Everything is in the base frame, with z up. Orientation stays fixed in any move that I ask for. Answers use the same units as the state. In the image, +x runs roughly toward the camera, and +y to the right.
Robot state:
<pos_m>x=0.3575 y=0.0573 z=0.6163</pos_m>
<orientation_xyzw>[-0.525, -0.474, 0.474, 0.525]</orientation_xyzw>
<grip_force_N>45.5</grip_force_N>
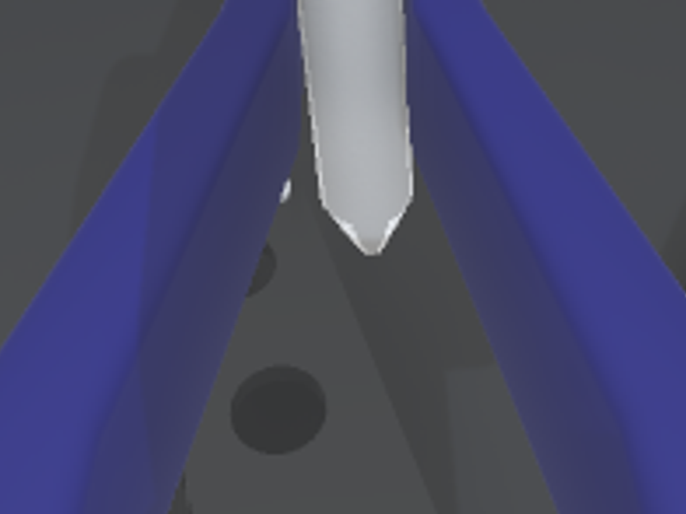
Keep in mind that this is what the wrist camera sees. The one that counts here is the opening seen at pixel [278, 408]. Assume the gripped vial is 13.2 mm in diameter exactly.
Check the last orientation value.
[-0.525, -0.474, 0.474, 0.525]
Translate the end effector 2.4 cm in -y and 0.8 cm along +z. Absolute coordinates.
x=0.3575 y=0.0333 z=0.6243
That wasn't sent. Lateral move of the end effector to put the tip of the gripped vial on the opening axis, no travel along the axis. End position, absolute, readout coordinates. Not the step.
x=0.3548 y=0.0415 z=0.6163
